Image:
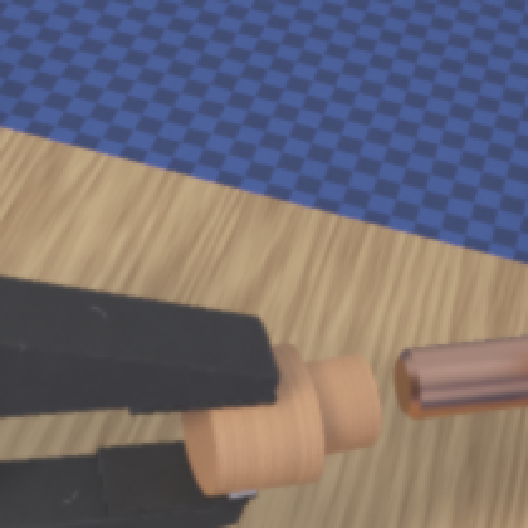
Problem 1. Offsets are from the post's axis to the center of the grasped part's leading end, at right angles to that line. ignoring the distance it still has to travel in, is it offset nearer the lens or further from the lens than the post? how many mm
nearer the lens, 11.6 mm
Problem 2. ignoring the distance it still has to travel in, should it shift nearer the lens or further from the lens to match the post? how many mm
further from the lens, 11.6 mm
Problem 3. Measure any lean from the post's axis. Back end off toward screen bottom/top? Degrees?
Toward screen bottom, 3.8°
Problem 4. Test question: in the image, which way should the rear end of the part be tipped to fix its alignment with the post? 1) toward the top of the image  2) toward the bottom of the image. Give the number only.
1
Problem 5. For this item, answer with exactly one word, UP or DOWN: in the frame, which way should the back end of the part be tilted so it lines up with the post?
UP
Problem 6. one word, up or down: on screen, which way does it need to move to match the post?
up
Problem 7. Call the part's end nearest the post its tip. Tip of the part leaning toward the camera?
No
